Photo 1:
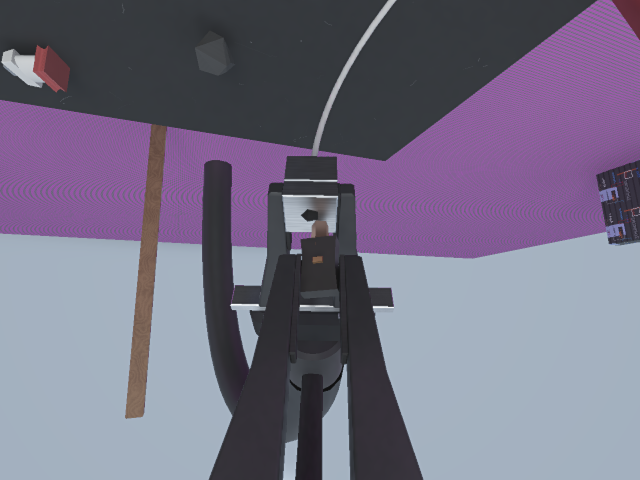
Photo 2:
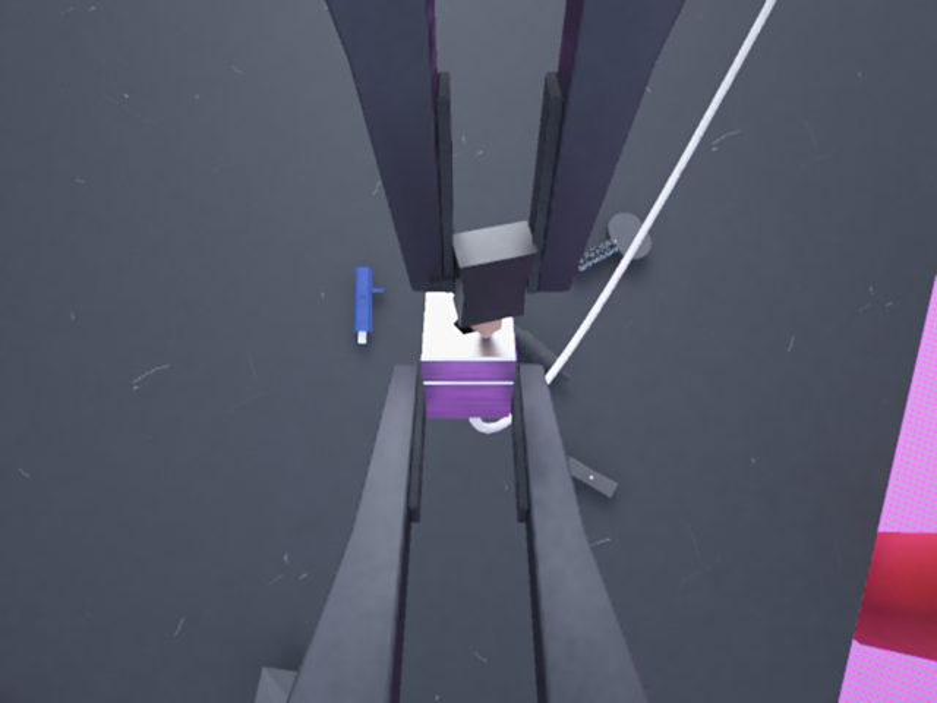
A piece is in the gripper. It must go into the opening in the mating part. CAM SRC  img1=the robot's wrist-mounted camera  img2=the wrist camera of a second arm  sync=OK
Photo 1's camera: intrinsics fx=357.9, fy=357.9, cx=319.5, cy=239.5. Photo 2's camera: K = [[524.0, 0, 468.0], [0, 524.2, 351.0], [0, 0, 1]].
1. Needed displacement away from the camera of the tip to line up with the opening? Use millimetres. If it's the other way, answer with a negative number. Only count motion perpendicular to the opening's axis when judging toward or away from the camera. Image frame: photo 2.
2
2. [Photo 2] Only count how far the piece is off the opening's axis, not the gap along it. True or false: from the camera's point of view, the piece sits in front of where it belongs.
True
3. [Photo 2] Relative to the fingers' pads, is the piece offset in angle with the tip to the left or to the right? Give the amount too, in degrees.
1° left
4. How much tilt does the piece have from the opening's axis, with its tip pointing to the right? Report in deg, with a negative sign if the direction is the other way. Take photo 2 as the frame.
-1
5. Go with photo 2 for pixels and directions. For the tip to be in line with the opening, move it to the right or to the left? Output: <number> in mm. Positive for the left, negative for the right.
4
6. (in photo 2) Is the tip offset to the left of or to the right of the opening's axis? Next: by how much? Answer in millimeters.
4 mm right
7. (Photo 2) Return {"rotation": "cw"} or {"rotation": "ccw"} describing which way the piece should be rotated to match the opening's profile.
{"rotation": "cw"}
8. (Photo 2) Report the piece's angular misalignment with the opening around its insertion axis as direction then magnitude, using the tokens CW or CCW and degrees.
CCW 14
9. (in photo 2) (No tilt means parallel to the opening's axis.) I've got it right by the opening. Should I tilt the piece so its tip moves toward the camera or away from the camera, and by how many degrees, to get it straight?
Tip toward the camera, 12°
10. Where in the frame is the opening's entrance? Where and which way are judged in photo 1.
[310, 215]
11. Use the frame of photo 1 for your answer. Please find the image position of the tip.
[320, 224]
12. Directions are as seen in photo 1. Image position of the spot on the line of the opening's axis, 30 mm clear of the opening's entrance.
[307, 283]
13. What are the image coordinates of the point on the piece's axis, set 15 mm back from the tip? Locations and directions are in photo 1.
[320, 260]
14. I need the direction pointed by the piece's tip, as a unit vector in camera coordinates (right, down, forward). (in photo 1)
[0.00, -0.88, 0.47]
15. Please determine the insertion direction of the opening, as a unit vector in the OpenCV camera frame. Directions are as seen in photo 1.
[0.01, -0.76, 0.65]
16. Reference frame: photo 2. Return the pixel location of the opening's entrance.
[468, 323]
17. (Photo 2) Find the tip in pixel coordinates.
[486, 324]
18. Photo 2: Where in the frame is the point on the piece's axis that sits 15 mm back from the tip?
[490, 285]
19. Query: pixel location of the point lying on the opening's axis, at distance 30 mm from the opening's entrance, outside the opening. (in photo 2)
[468, 207]
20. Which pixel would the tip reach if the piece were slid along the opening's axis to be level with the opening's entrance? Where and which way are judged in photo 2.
[486, 331]
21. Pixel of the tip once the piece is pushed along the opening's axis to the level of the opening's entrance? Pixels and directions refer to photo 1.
[320, 220]
